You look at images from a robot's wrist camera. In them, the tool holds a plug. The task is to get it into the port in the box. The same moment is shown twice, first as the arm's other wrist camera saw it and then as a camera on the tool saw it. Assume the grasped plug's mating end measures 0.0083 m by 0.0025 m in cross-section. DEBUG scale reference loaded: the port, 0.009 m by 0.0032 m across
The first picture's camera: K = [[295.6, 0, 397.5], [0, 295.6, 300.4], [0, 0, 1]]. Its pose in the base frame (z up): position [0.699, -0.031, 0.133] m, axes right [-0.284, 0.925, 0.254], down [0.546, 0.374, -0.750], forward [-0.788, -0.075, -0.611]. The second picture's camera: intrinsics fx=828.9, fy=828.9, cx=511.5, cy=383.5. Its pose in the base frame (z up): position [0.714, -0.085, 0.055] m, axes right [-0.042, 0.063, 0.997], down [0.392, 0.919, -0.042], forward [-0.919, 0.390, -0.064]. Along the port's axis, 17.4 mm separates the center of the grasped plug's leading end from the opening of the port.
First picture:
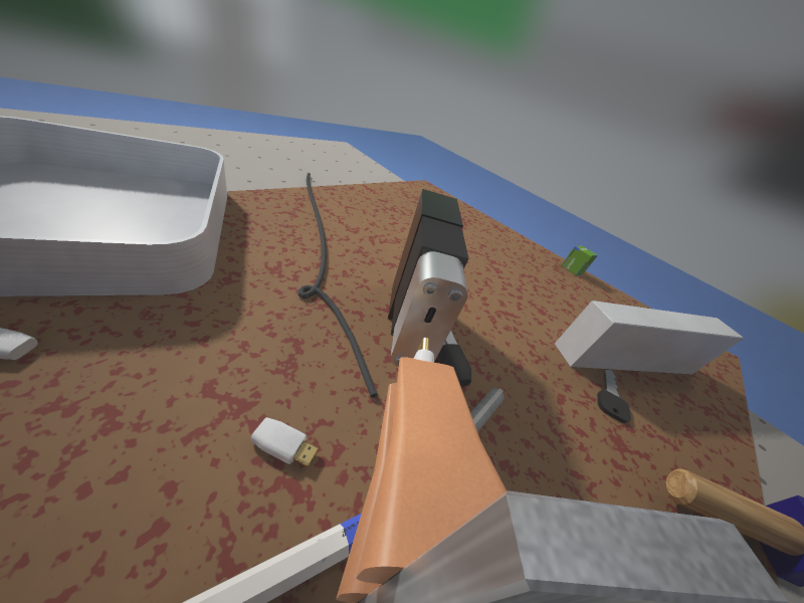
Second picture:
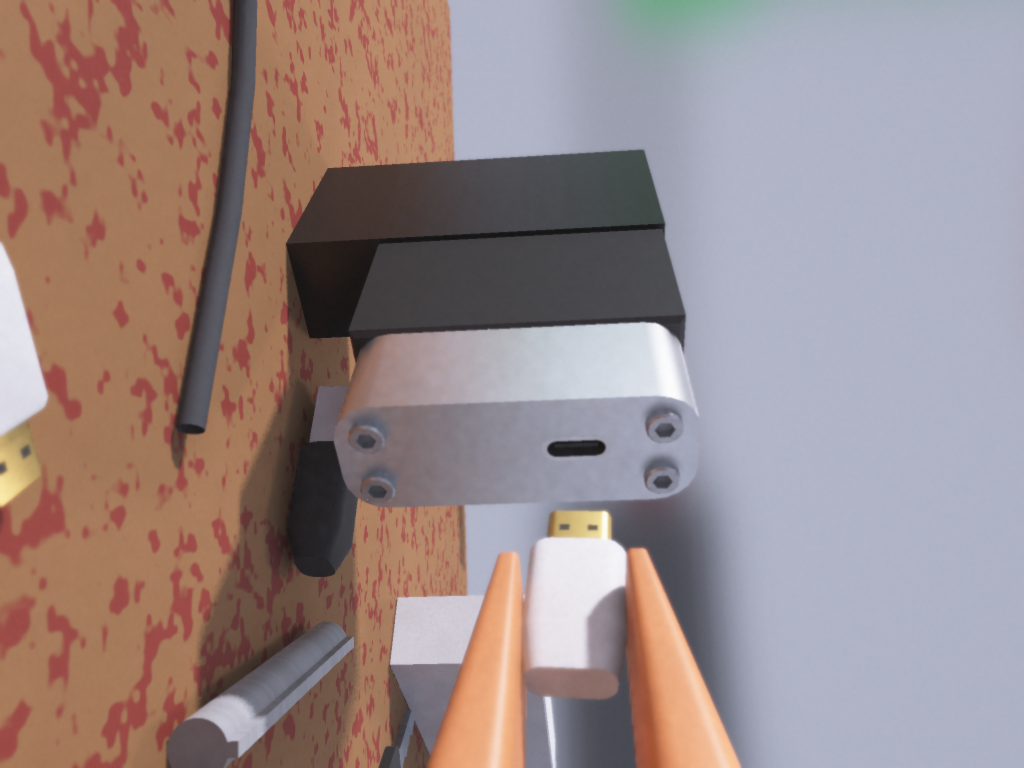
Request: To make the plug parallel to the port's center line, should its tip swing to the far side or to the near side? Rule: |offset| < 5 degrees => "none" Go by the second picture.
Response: none

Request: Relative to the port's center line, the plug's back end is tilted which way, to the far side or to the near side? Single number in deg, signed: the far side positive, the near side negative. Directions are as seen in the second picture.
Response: -2

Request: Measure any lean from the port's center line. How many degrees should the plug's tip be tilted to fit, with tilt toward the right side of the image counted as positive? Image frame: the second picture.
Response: -4°

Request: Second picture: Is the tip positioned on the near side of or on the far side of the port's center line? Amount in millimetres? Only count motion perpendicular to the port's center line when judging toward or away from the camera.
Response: Near side, 3 mm

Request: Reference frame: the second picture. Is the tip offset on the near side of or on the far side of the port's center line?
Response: Near side
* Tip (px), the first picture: [423, 344]
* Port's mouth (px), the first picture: [430, 315]
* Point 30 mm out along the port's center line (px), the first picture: [431, 373]
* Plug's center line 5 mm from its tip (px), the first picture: [422, 355]
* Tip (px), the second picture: [579, 516]
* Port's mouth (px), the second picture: [576, 448]
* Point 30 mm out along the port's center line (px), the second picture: [585, 605]
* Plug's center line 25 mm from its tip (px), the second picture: [571, 676]
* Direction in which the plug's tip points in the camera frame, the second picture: [0.10, -0.56, 0.82]
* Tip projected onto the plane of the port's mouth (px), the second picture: [575, 434]
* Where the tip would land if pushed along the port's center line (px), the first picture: [423, 313]

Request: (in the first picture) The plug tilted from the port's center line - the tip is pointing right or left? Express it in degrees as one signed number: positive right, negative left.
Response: 3

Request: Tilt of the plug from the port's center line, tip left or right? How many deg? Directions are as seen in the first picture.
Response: Right, 3 degrees

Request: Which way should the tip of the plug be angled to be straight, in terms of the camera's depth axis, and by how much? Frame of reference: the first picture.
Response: Away from the camera, 4°
